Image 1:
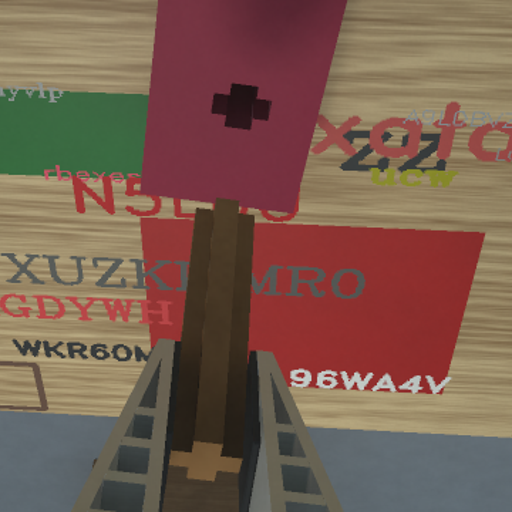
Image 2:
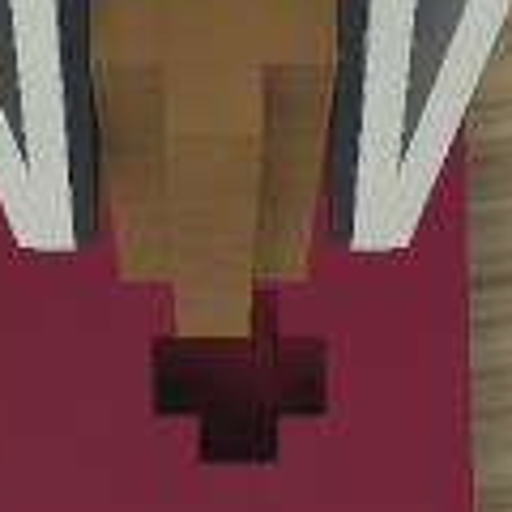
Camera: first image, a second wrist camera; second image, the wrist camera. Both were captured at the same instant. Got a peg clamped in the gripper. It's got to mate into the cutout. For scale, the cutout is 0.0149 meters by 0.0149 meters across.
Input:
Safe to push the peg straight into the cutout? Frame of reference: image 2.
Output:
No. Shift the peg 2.2 mm right and 2.2 mm down in the image. Then push it straight in.
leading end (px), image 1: [224, 219]
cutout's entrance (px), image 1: [241, 107]
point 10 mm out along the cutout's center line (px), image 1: [239, 133]
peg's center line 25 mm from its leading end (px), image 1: [216, 309]
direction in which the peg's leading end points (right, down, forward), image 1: [0.06, -0.67, 0.74]
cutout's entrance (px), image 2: [238, 375]
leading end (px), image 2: [212, 247]
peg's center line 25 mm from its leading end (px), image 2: [213, 165]
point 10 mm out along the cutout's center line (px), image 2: [239, 354]
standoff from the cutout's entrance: 41.4 mm
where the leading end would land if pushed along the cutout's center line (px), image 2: [212, 349]
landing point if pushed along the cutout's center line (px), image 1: [233, 99]
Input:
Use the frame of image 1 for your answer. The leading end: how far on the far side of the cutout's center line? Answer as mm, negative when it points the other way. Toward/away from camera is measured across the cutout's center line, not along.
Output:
-2.4
